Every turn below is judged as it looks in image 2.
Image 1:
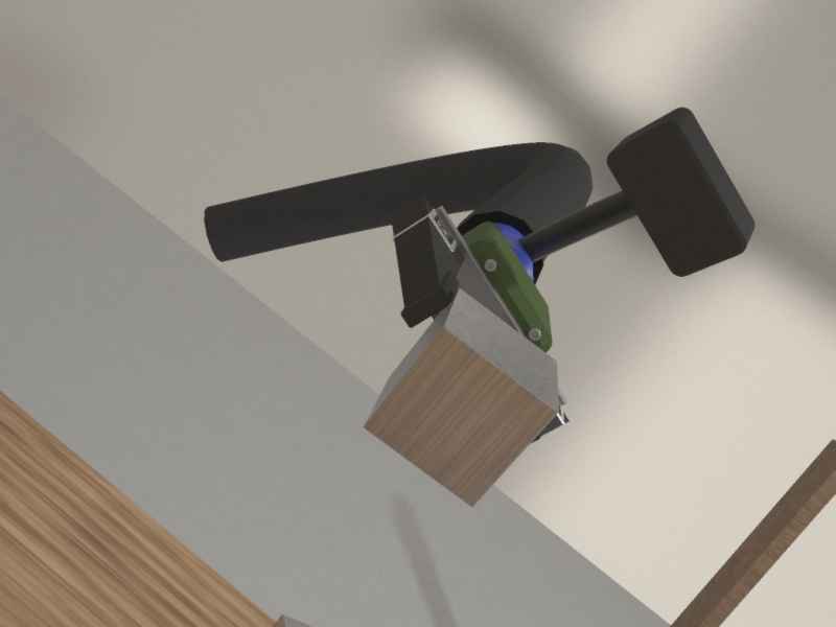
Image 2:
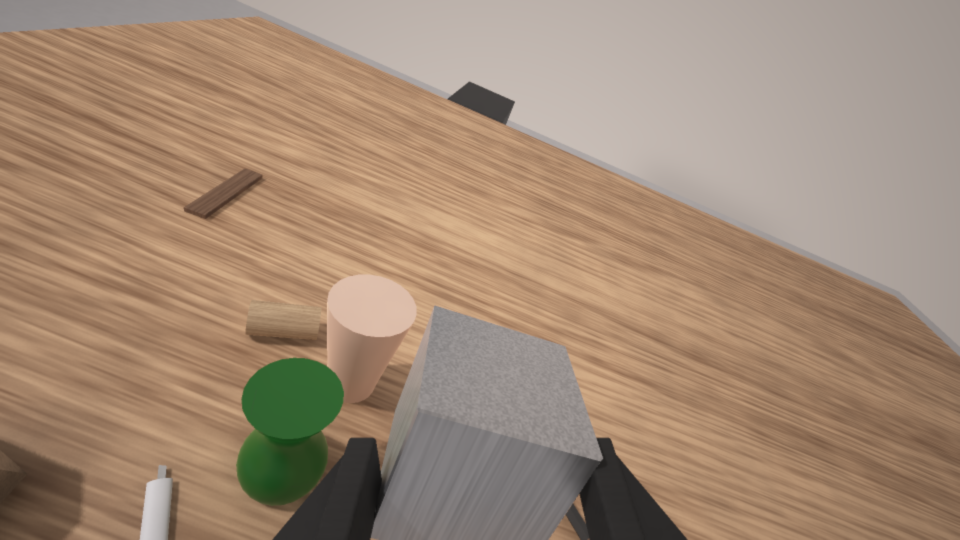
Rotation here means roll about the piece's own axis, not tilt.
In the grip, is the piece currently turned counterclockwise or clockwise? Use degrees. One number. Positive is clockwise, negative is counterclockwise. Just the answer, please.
+20
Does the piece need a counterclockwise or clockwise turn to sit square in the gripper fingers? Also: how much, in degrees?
20 degrees counterclockwise
